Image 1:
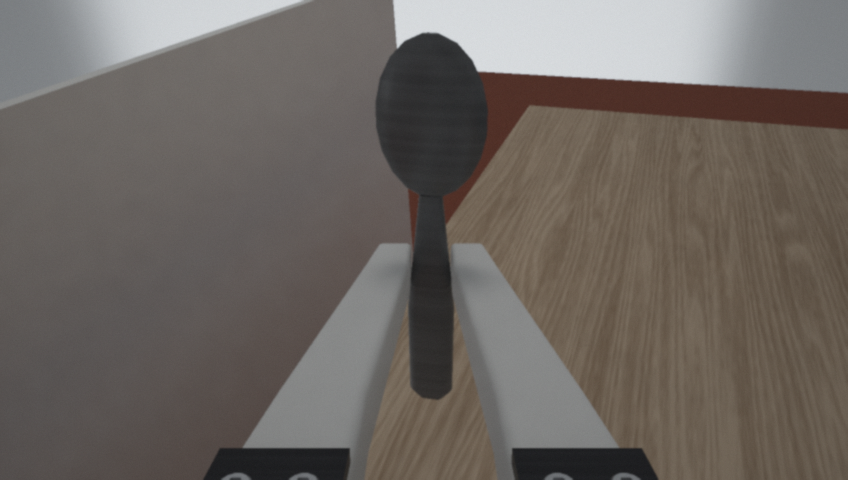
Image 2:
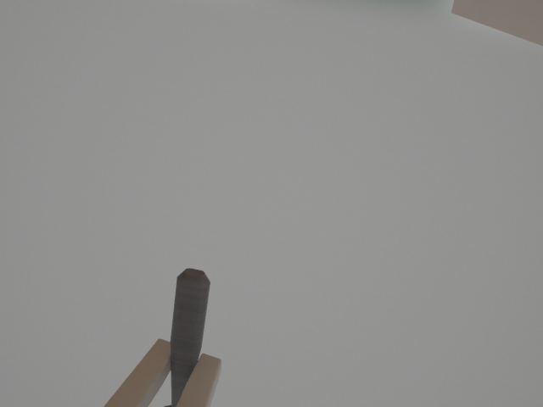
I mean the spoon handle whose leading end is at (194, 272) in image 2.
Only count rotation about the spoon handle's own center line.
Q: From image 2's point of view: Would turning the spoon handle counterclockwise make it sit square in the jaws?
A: no
